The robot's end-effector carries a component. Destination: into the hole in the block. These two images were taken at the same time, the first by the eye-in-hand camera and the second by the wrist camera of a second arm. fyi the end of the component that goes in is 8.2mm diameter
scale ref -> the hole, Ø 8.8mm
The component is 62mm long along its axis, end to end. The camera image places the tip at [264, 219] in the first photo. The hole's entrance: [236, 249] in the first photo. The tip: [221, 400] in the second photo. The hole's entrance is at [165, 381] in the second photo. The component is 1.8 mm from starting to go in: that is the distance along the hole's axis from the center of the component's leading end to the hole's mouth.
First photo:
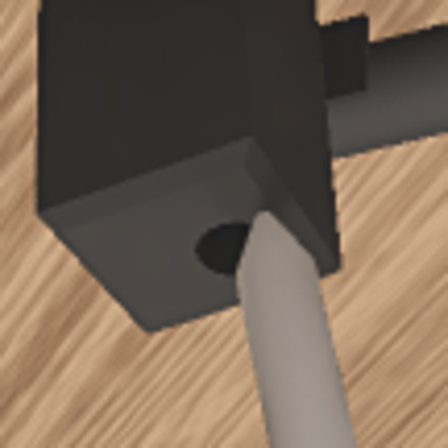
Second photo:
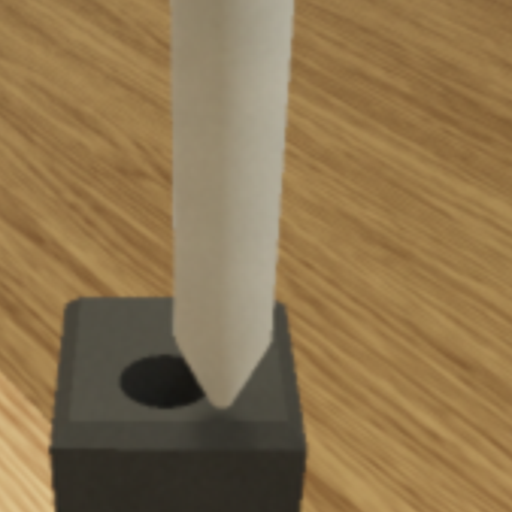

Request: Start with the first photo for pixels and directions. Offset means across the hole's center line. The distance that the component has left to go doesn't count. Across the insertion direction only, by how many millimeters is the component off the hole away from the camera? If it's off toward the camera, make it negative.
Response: -6.8 mm

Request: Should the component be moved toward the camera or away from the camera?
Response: away from the camera

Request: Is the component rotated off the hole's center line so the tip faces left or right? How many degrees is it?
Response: left, 6°

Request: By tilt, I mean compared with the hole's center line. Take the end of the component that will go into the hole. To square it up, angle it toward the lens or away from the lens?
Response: Toward the lens
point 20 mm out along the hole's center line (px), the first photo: [246, 404]
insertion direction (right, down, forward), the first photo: [-0.09, -0.88, 0.46]
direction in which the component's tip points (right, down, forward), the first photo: [-0.20, -0.86, 0.47]
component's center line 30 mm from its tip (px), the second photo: [230, 79]
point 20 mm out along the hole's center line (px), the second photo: [166, 179]
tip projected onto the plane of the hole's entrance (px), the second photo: [220, 416]
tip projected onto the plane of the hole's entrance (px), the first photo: [263, 205]

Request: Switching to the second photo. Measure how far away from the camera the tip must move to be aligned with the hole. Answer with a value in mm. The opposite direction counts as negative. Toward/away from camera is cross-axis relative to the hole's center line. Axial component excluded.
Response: 5.4

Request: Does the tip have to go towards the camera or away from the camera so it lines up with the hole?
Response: away
